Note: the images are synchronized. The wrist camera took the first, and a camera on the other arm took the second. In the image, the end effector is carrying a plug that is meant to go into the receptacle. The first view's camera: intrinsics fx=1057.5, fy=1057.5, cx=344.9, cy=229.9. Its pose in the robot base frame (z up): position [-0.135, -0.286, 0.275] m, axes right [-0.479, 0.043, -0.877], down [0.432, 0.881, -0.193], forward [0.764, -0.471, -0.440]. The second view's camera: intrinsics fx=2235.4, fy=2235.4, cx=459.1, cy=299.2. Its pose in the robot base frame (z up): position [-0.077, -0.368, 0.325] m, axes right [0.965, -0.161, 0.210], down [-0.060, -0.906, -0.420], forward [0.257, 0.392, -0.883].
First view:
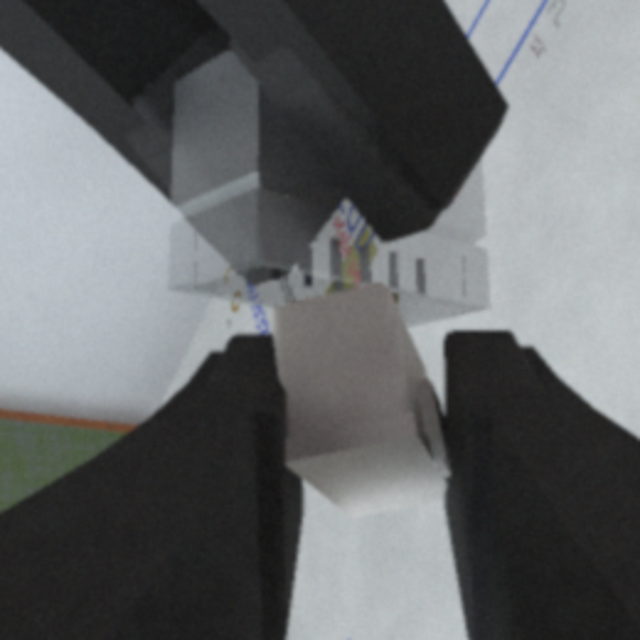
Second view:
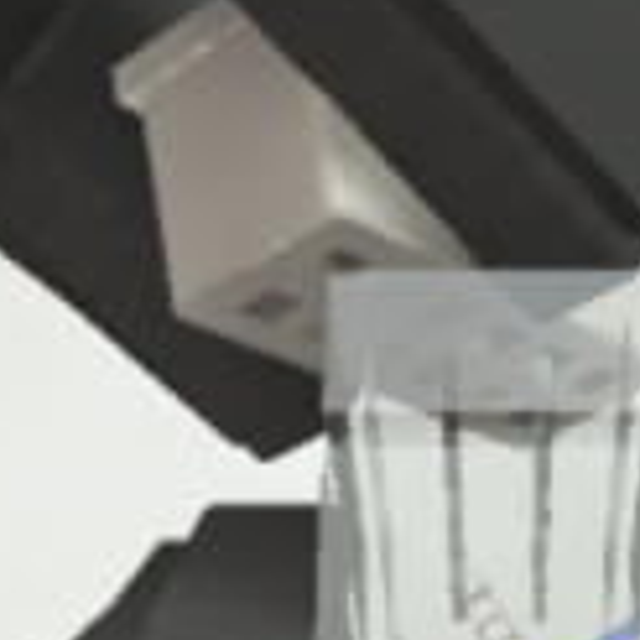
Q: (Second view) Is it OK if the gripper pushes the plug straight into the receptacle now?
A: No. Swing the plug's back end 12° to the right, pivoting on its leading end. Turn it 37° anticlockwise, as seen from its back end. Shift the plug 2.8 mm to the right. Then slide it straight in.

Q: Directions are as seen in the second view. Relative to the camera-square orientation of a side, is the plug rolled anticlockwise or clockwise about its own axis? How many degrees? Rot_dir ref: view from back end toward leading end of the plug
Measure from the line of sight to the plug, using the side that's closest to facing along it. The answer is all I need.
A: clockwise, 33°

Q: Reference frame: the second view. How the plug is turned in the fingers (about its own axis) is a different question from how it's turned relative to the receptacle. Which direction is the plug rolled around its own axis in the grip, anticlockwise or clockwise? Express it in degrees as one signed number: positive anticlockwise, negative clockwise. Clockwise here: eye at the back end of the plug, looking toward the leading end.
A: +10
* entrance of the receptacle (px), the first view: x=336, y=299
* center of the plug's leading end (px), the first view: x=355, y=341
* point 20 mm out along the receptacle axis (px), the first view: x=339, y=498
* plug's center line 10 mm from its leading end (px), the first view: x=372, y=438
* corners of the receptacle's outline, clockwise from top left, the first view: x=188, y=289, x=259, y=264, x=471, y=309, x=397, y=326
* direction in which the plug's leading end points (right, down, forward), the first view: [-0.16, -0.89, 0.43]
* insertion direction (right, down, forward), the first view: [-0.02, -0.95, 0.30]
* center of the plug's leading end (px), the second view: x=441, y=346
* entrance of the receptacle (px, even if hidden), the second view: x=497, y=432
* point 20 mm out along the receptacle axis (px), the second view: x=494, y=96
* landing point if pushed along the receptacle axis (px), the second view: x=441, y=433
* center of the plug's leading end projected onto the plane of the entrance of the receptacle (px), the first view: x=355, y=294
